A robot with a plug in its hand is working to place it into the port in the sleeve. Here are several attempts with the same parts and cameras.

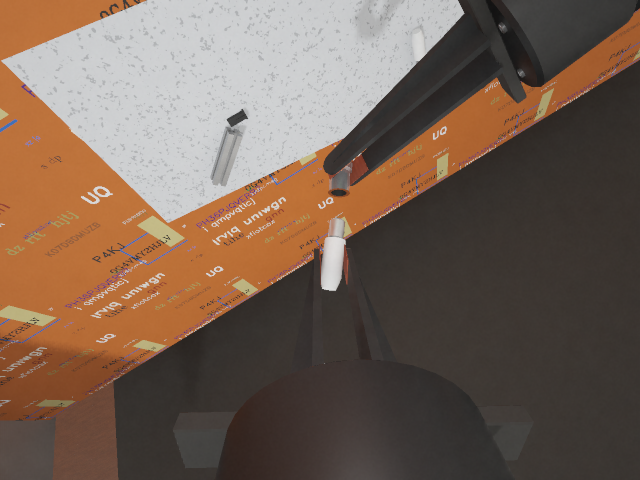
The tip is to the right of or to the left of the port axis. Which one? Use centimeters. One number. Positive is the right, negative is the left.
+0.02

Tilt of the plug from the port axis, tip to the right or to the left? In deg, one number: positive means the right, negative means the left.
+4

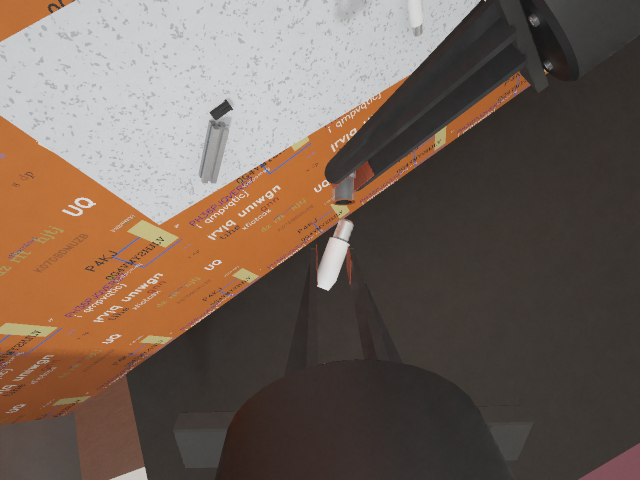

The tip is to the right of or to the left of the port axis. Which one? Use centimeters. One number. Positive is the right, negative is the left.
+0.20

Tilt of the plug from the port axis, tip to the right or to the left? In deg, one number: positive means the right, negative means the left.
+22

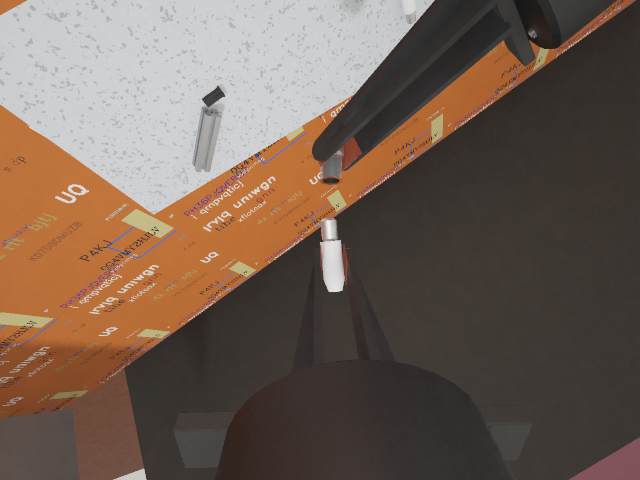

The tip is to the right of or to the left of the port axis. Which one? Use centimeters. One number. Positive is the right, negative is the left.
-0.25

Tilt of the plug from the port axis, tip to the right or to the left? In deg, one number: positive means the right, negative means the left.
-5

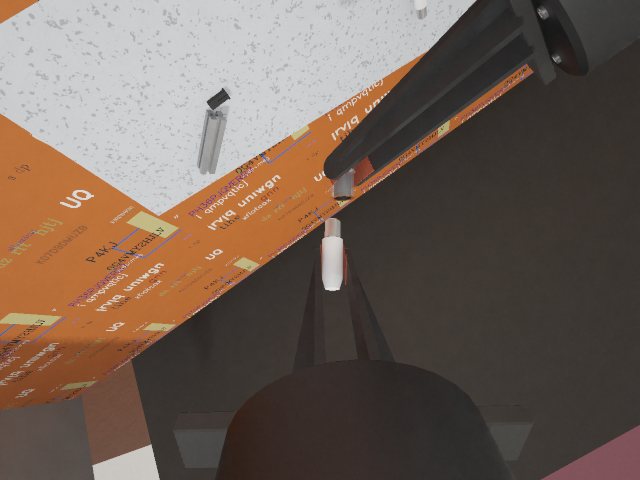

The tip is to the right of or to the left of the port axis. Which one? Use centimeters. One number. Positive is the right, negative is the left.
-0.67

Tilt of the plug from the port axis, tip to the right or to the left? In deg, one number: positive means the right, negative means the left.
+1

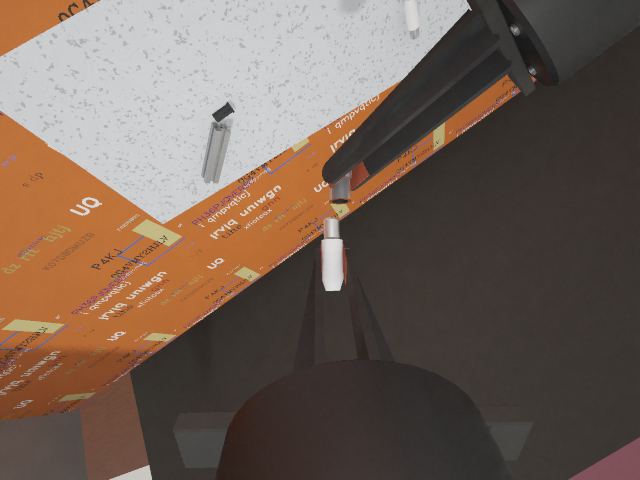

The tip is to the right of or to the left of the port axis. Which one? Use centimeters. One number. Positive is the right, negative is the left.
-0.60

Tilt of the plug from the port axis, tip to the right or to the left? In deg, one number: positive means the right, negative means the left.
0

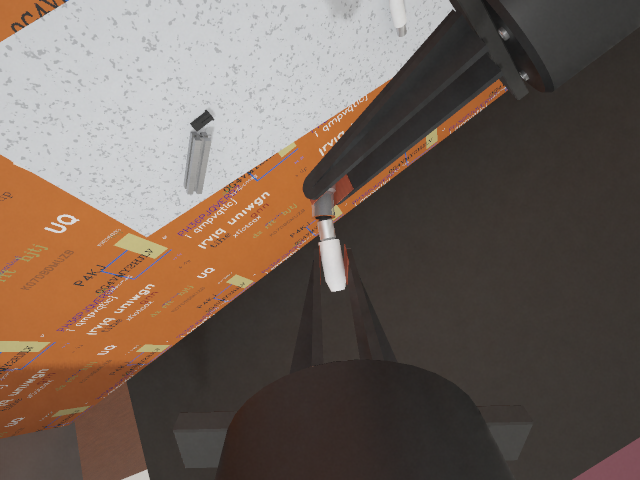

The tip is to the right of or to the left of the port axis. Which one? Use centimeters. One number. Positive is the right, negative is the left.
+0.05

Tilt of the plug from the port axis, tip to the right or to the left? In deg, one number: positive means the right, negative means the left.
-8

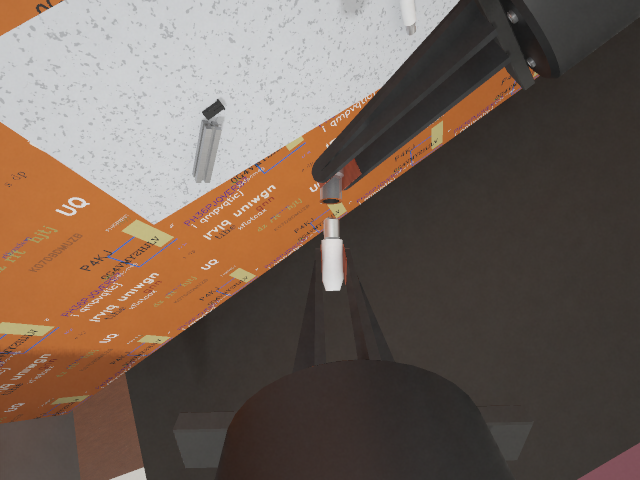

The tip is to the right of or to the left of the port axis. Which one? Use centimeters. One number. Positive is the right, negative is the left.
0.00

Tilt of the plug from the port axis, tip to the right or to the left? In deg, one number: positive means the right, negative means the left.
0

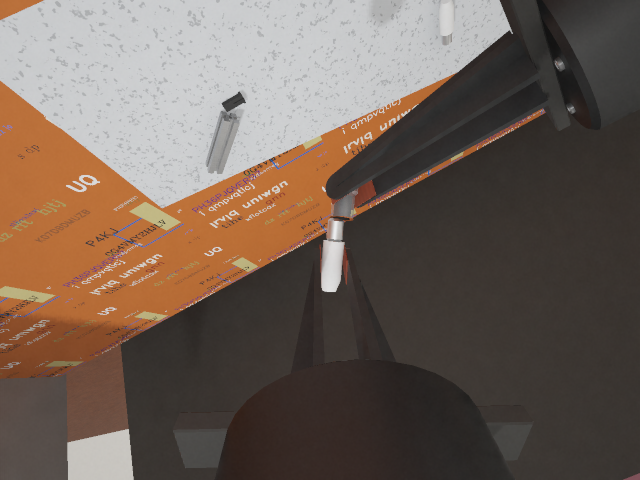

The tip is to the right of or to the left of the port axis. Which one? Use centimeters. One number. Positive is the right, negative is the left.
-0.32

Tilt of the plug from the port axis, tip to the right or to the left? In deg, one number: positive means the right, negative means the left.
0
